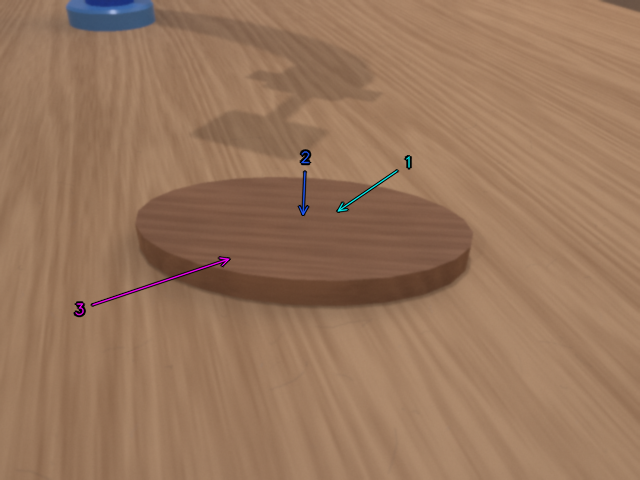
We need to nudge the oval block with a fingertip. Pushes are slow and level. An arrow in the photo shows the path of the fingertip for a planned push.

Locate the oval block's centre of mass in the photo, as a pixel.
[302, 233]
